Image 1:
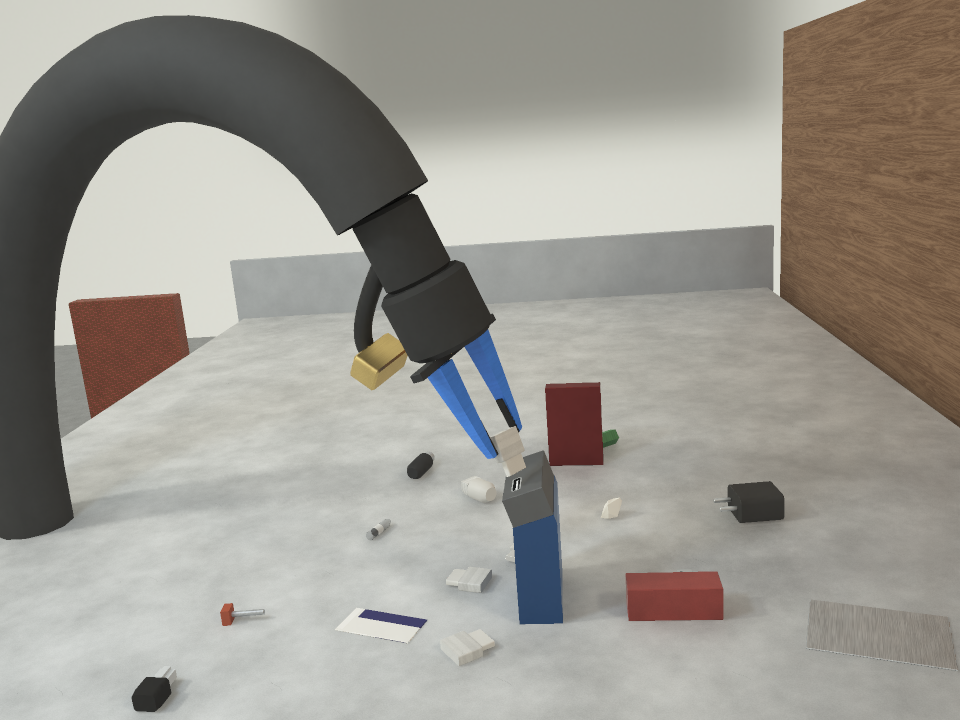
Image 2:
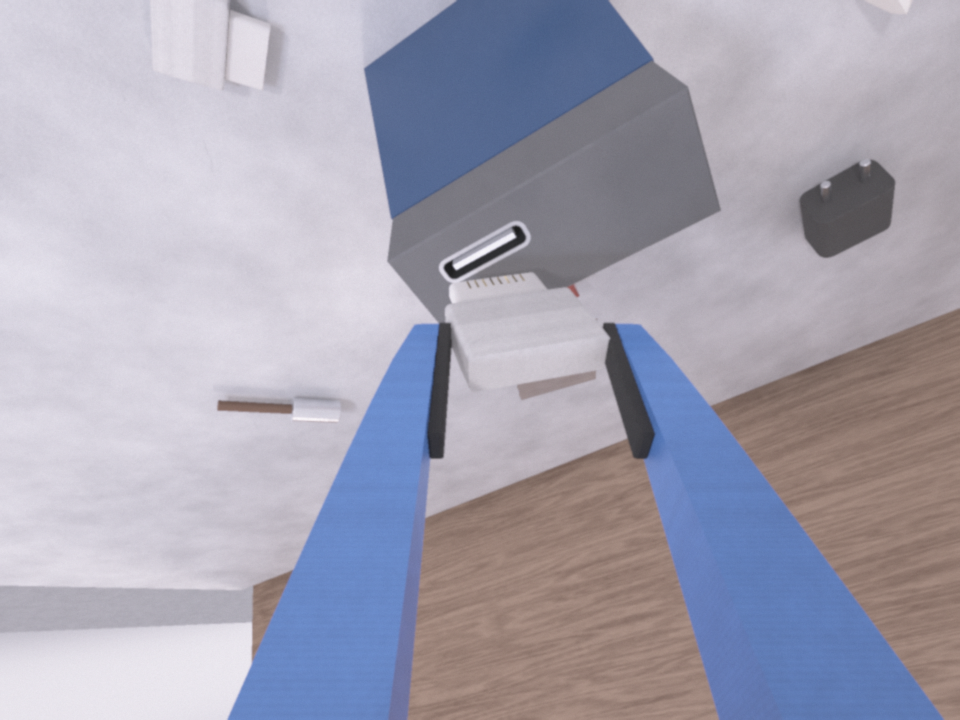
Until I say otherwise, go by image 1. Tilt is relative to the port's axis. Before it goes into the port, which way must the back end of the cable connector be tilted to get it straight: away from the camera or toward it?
The back end must be tilted 12° toward the camera.
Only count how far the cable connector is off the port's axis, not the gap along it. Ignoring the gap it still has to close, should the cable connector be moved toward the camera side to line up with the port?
No
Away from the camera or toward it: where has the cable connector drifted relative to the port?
Toward it
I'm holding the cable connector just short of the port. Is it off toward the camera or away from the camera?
It's off toward the camera.
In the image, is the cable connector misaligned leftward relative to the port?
No
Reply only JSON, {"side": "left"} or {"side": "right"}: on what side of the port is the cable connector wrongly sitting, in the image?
{"side": "right"}
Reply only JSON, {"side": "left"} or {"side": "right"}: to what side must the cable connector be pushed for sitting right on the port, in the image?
{"side": "left"}
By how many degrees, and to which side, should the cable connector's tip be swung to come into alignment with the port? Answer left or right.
2 degrees, right
